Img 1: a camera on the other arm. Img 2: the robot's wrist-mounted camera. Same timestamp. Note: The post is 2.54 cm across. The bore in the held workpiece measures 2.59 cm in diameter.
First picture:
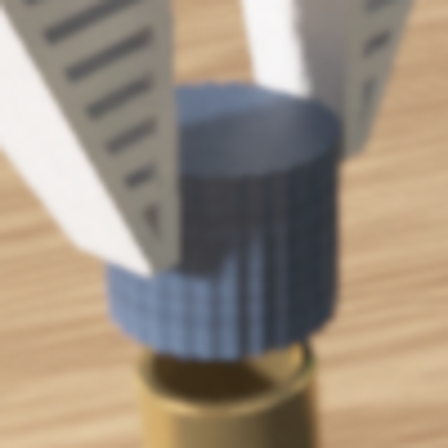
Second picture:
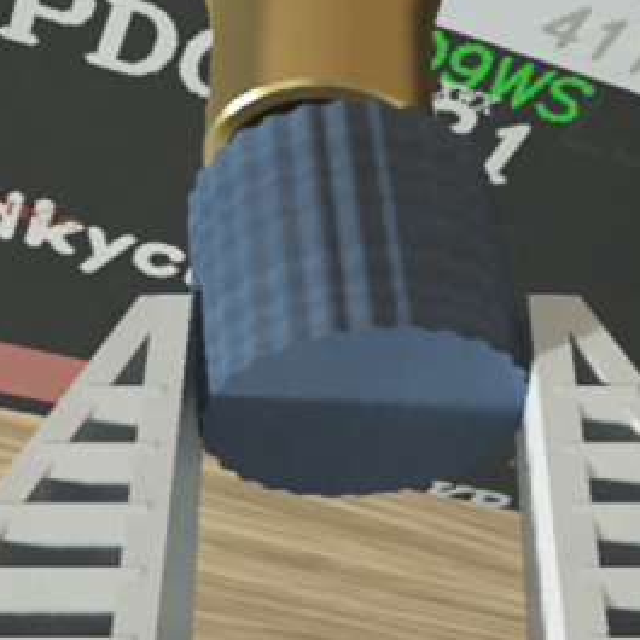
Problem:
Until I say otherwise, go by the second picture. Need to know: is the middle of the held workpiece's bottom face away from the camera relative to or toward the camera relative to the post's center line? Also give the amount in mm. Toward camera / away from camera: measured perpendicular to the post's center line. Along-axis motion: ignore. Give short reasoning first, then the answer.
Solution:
The second picture: leading end at [340, 208], post at [320, 166]
The first picture: leading end at [223, 303], post at [225, 359]
Let g be the gap along the axis, d the offset away from the second picture's camera, and s the offset to the right in the second picture
s ≈ 2.3 mm
In the second picture it looks 4.2 mm out along the axis: 0.75 g + 0.66 d - 0.01 s = 4.2
In the first picture it looks 7.7 mm out along the axis: 0.84 g - 0.4 d + 0.36 s = 7.7
Solving: g = 7.3 mm, d = -1.9 mm
So: Toward, 1.9 mm
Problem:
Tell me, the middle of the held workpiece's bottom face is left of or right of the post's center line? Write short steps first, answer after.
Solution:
Leading end at [340, 208], post at [320, 166]
Gap along the axis ≈ 7.3 mm
Pushed straight on, it lands at [341, 155]
Its miss has a component of 21.2 px right
Scale that way ≈ 9.24 px/mm
Offset = 21.2 / 9.24 = 2.3 mm
So: Right
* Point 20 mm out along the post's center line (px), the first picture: [212, 233]
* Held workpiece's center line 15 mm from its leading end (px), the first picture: [221, 203]
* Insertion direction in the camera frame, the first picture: [0.08, 0.80, 0.59]
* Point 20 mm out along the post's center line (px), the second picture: [317, 318]
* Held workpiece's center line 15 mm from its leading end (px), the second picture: [355, 326]
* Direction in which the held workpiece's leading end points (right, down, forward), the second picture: [-0.10, -0.86, 0.50]
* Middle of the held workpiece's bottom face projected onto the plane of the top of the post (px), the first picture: [227, 348]
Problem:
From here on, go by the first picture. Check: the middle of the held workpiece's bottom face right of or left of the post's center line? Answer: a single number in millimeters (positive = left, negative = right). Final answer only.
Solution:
-0.5
